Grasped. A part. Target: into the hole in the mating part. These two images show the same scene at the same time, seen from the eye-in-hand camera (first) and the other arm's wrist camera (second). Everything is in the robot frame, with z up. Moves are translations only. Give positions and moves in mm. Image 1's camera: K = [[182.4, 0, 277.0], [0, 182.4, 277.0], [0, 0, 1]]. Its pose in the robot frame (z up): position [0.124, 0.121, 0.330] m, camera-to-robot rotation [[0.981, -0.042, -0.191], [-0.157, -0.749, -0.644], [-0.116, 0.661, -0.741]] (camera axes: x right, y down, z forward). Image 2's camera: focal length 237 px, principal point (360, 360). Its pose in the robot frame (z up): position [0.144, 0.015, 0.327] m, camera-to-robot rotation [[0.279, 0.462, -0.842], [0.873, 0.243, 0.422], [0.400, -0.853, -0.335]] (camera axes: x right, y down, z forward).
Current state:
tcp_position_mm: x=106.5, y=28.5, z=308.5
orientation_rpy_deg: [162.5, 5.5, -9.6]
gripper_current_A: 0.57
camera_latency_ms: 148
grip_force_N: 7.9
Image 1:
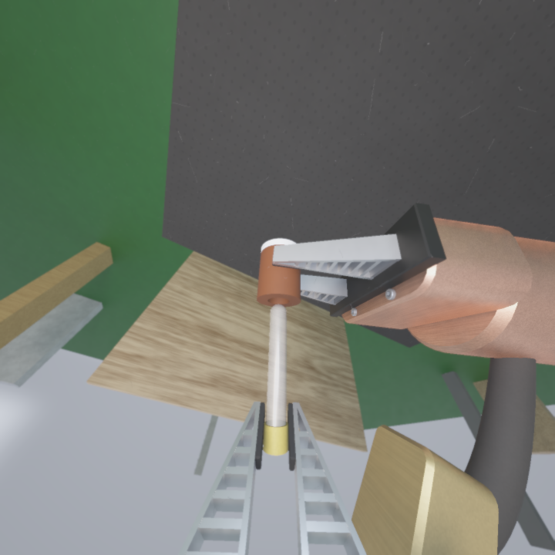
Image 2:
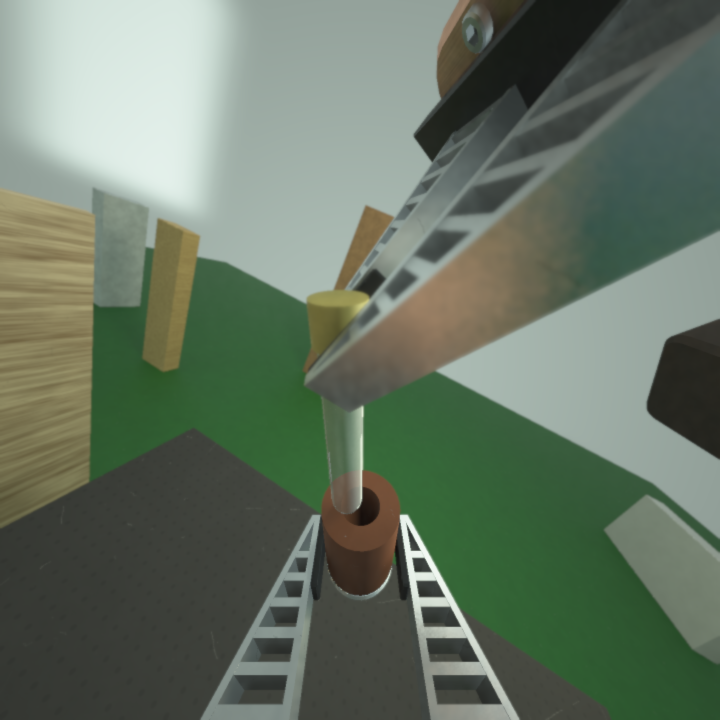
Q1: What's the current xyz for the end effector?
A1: x=106.5, y=28.5, z=308.5
